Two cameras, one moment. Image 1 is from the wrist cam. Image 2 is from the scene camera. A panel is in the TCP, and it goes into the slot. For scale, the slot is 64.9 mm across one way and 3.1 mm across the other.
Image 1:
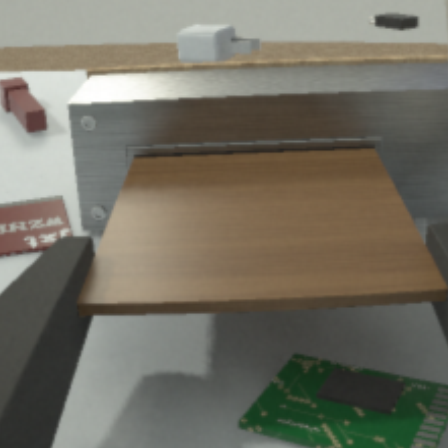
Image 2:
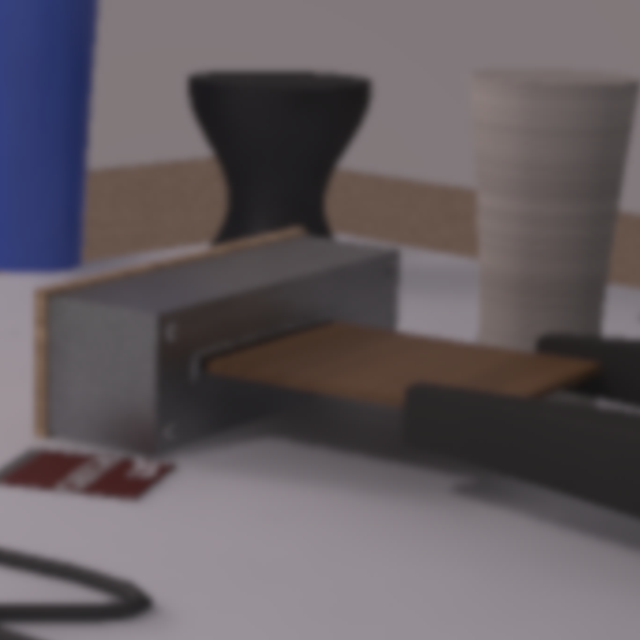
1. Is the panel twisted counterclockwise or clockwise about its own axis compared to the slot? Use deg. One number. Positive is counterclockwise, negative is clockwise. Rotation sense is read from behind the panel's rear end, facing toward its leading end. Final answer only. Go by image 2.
0
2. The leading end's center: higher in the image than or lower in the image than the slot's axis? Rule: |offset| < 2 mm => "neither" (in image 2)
neither
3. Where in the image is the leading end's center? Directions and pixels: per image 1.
(254, 157)
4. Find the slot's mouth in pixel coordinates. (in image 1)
(254, 155)
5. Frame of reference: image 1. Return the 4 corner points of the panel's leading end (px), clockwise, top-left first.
(134, 158), (373, 148), (373, 157), (135, 166)
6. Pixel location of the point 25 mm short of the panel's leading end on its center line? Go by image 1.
(256, 191)
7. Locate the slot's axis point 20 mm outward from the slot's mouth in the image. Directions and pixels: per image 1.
(255, 181)
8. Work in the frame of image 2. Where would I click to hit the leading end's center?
(275, 345)
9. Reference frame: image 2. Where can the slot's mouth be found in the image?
(269, 344)
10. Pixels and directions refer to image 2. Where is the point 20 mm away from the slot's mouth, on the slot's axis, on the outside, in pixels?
(332, 355)
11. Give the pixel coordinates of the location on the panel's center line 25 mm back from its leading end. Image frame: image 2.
(355, 358)
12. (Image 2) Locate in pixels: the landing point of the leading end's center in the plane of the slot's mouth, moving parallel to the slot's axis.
(269, 344)
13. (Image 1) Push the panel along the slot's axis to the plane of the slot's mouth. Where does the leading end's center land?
(254, 155)
